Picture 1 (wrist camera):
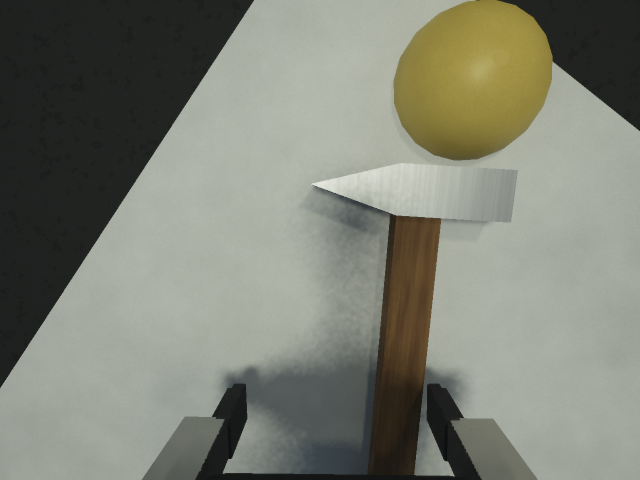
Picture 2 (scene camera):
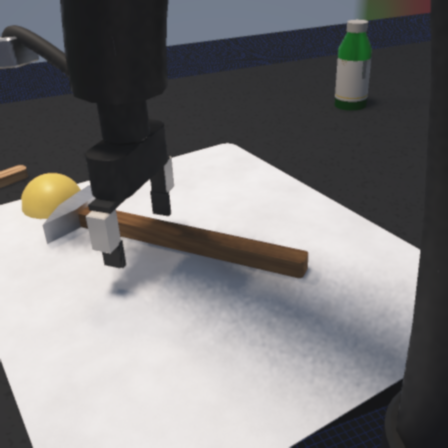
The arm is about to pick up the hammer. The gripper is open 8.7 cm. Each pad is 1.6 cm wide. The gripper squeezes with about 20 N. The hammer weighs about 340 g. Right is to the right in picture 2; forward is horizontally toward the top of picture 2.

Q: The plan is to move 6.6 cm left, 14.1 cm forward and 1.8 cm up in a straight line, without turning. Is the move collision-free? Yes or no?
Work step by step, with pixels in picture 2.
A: Path of the gripper's tip: [140, 237] to [98, 161]
Height above the table: 2.1 cm to 3.9 cm
Nothing is in the way.
Answer: Yes
